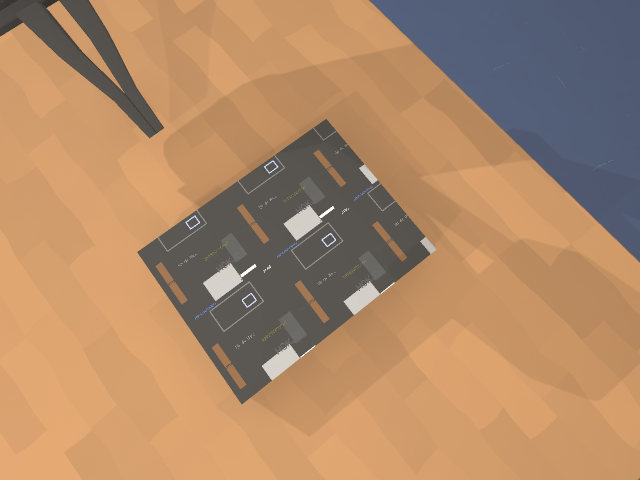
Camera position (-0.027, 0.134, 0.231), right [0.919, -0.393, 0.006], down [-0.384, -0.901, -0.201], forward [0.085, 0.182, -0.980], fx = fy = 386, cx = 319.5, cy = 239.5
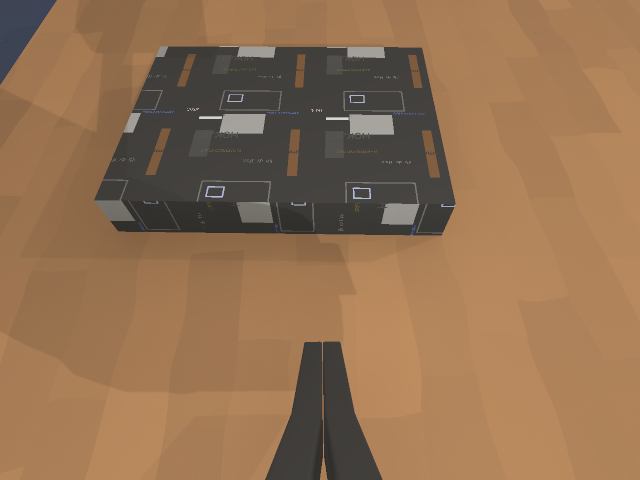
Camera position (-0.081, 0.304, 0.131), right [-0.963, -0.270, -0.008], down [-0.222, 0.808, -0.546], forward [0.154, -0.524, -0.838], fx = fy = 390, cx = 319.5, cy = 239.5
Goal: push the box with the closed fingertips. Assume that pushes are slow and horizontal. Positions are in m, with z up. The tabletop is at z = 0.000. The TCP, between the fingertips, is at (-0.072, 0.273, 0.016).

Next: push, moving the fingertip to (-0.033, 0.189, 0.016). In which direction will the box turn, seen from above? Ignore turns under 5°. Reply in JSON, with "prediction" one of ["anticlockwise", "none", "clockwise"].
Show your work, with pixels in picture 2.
The push goes from (322, 362) to (285, 144).
In picture 2, it goes mostly up.
The center of mass is at (285, 130). Projected to the push's height, it's at (284, 120).
The push's line passes through the center of mass.
Pushing up, through the center of mass, slides it with almost no turn.
Answer: {"prediction": "none"}

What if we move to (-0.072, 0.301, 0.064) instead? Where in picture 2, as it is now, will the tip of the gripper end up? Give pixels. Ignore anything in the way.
(271, 457)
